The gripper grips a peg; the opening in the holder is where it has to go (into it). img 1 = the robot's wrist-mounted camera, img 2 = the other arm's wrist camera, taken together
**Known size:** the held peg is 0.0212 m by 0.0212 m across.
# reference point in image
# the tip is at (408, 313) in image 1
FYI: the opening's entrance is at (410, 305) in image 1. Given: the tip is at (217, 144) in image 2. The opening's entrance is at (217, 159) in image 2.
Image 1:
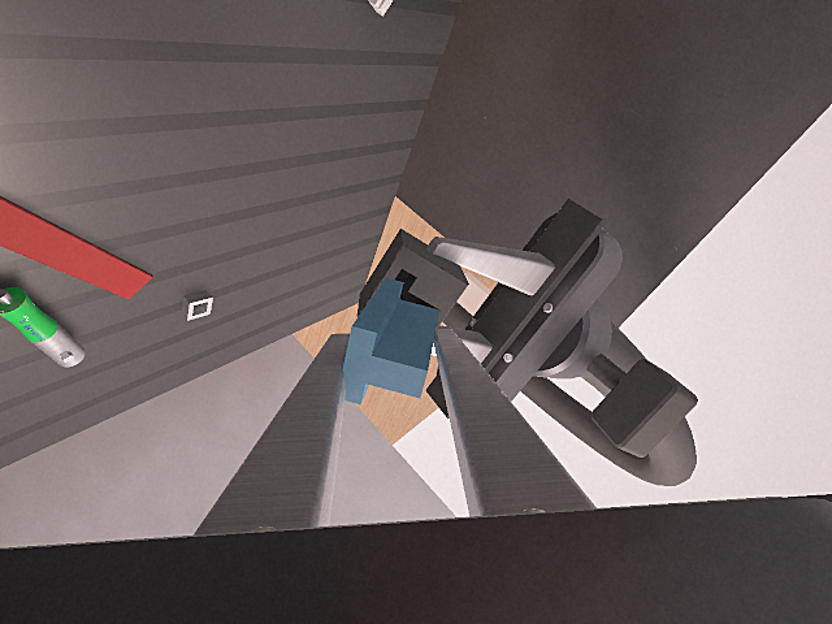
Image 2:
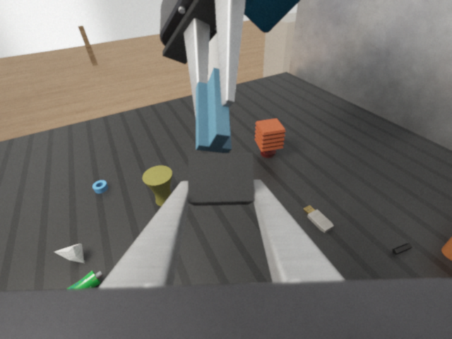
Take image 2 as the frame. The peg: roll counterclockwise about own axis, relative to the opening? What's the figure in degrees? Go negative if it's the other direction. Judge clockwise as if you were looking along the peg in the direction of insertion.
19.3
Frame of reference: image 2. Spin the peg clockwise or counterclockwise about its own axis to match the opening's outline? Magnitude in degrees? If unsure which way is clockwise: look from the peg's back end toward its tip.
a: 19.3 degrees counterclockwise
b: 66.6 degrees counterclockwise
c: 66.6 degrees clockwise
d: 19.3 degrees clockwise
d
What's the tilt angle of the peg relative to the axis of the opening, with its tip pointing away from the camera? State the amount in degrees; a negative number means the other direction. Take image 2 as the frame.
-11.3
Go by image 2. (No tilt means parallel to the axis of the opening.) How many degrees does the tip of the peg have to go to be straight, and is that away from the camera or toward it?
11.3°, away from the camera
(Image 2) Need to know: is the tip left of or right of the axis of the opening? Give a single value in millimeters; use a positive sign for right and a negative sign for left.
0.5
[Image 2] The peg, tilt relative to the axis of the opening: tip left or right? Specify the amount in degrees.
Right, 1.2 degrees
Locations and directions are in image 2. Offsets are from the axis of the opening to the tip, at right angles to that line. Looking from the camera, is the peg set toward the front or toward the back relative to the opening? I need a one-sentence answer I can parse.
It is set toward the back.
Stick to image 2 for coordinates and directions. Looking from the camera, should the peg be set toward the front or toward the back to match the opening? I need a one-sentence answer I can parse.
It should be set toward the front.
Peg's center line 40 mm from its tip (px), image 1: (389, 360)
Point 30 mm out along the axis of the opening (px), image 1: (416, 342)
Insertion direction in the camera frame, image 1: [-0.07, -0.40, 0.91]
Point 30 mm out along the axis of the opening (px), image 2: (216, 111)
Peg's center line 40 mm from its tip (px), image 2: (215, 90)
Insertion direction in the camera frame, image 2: [0.03, 0.98, -0.20]
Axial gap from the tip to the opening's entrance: 10.2 mm
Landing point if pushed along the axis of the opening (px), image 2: (217, 160)
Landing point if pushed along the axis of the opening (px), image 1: (406, 302)
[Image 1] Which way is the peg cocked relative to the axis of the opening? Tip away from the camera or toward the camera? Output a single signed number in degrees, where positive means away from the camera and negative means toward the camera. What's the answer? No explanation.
6.2
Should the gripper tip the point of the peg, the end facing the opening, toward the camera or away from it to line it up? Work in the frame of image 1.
Toward the camera
